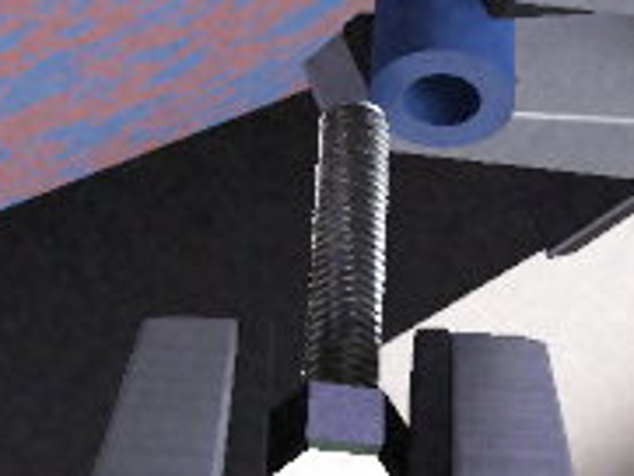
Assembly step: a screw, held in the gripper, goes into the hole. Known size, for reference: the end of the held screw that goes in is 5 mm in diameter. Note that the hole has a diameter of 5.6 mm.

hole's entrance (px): [441, 100]
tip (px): [355, 121]
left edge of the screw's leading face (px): [321, 119]
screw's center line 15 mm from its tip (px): [346, 286]
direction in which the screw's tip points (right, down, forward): [0.04, -0.66, 0.75]
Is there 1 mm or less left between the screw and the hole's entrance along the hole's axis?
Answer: yes
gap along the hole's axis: 0.3 mm
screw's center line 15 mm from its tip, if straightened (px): [341, 293]
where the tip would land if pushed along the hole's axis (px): [355, 118]
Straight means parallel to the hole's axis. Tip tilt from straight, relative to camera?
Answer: 3° away from the camera.
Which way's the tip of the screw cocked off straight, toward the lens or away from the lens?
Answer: Away
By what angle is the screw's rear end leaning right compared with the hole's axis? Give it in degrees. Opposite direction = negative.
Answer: 1
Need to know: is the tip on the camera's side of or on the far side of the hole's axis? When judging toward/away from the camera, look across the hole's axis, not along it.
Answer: far side
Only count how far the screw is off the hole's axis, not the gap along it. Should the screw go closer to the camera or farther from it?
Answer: Closer
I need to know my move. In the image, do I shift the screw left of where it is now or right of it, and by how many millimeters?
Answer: Right of it, 6.1 mm
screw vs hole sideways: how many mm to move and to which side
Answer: 6.1 mm, right
